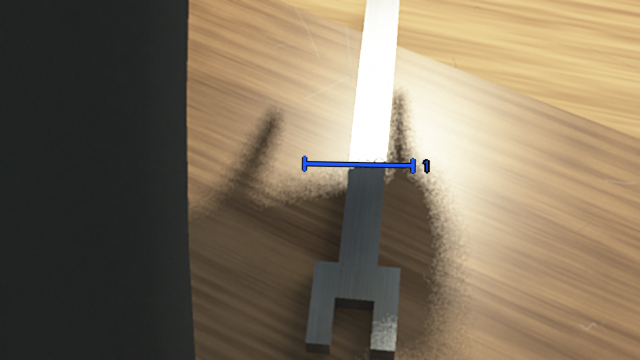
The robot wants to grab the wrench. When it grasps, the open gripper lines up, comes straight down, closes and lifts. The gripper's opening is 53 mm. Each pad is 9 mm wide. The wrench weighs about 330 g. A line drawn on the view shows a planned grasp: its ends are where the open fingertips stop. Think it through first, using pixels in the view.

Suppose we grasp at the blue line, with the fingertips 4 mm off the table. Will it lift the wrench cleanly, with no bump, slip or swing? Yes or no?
Open fingertips: (304, 163) and (412, 165)
Way in: clear.
The fingers overlap it by 6 mm from their tips.
Width at the pads: 17 mm
Once gripped, the pads press on it head-on.
Weight: about 330 g
Center of mass: (367, 170), 4 mm horizontally from the middle of where it's gripped
The pads can hold that.
Answer: Yes
